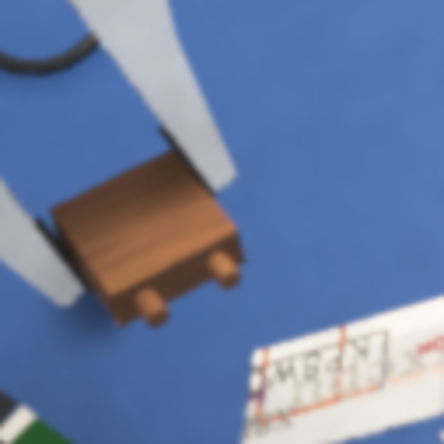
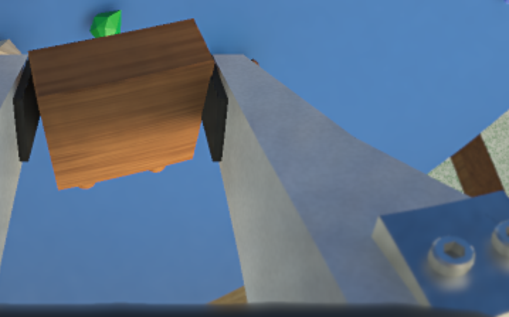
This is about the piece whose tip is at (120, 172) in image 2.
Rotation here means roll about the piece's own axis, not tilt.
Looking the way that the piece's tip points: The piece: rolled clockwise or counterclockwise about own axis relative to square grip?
Counterclockwise
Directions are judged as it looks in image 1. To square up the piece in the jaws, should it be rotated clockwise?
No
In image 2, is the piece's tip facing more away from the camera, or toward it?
Away
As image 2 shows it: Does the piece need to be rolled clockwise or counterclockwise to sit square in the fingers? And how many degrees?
15° clockwise
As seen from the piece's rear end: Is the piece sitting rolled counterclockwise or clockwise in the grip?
Counterclockwise
